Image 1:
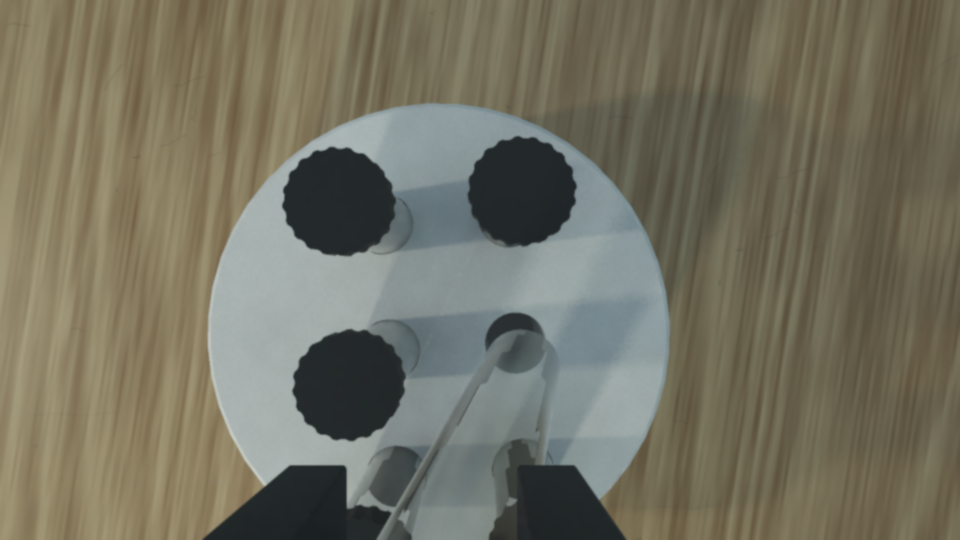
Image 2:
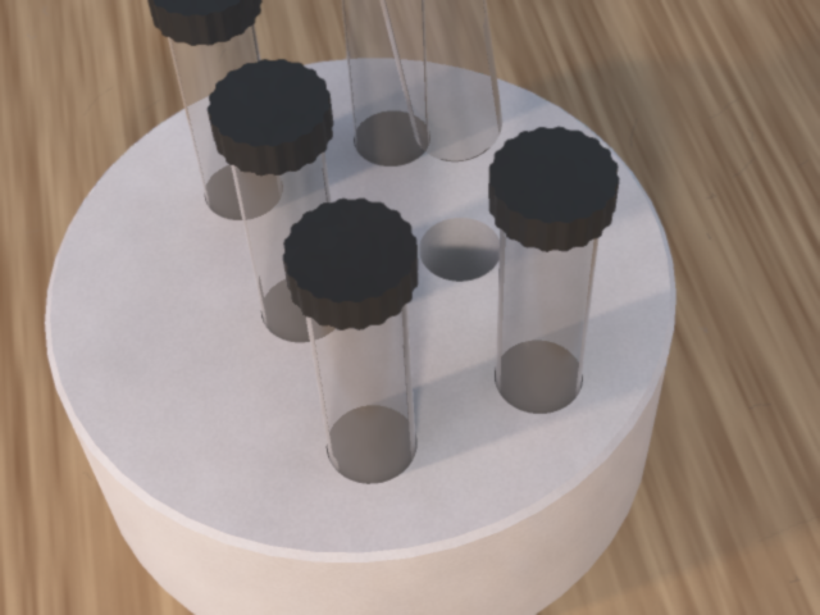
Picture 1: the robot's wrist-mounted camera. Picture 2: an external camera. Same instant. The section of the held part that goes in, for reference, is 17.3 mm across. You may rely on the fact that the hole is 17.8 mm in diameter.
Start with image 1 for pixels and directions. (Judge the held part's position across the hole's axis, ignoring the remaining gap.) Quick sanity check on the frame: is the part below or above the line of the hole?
Below
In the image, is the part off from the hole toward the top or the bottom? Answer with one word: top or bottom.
bottom
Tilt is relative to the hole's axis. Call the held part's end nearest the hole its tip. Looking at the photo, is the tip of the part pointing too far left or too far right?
It's pointing too far right.
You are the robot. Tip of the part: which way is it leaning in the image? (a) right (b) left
a
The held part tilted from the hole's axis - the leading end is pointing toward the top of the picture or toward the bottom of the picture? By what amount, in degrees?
Up, 8.9°
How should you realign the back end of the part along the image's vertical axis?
Tilt it up
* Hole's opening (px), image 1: (515, 343)
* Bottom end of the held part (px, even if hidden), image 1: (522, 365)
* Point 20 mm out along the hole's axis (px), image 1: (520, 351)
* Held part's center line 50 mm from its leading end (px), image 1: (488, 459)
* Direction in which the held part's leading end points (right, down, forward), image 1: [0.17, -0.15, 0.97]
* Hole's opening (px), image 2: (460, 249)
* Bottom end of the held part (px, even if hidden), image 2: (458, 125)
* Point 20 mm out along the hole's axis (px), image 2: (459, 187)
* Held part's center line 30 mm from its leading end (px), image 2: (439, 33)
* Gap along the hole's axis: 39.1 mm
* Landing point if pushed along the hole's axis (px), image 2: (459, 252)
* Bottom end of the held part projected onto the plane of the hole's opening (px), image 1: (513, 346)
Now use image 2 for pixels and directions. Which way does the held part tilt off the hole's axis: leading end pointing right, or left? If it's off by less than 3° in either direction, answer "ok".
Right
